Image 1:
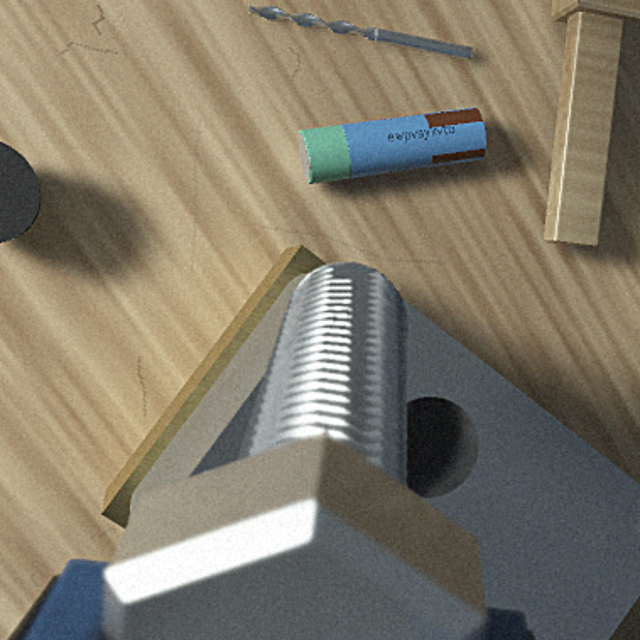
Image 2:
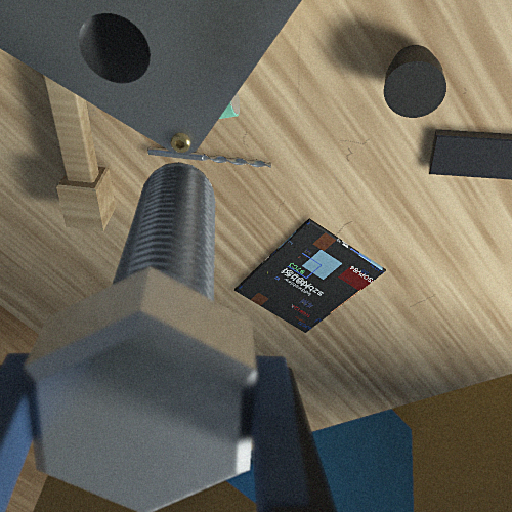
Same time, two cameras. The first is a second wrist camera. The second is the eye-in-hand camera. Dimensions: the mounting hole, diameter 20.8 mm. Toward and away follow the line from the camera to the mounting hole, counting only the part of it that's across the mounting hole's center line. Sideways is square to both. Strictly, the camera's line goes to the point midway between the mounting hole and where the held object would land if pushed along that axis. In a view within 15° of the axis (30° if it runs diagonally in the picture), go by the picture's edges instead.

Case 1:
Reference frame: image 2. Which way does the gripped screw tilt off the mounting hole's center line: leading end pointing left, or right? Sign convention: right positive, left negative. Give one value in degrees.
-1

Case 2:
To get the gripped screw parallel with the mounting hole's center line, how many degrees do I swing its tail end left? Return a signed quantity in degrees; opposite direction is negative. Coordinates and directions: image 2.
+1

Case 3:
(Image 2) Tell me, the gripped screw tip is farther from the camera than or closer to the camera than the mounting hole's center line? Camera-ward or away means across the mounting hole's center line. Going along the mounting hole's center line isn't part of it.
Farther

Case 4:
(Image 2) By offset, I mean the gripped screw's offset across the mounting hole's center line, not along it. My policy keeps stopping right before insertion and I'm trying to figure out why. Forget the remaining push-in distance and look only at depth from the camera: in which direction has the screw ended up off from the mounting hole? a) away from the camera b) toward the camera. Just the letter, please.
a

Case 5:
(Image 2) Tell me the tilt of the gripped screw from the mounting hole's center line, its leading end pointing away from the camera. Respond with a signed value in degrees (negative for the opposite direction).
+21

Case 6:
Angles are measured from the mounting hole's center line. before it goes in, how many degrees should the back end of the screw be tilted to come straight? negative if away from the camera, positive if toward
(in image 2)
-21°

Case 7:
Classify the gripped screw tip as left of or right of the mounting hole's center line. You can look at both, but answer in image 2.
Right

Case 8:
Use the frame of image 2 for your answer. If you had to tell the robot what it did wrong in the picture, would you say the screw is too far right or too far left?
I'd say it's too far right.
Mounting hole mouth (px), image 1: (429, 447)
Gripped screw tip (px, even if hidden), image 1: (347, 317)
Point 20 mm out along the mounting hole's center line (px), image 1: (455, 463)
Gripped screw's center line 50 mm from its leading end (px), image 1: (326, 449)
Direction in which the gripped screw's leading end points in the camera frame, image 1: [-0.07, -0.44, 0.90]
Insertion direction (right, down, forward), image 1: [-0.30, -0.15, 0.94]
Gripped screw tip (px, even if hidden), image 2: (178, 196)
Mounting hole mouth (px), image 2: (114, 49)
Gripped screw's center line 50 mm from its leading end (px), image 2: (166, 277)
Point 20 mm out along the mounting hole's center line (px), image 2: (91, 83)
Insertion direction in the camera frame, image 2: [0.14, -0.69, 0.72]
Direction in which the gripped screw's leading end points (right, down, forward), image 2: [-0.07, -0.44, 0.90]
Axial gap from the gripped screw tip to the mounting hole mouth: 3.16 cm
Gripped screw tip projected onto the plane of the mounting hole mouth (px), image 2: (202, 134)
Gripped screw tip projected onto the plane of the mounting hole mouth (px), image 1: (319, 311)
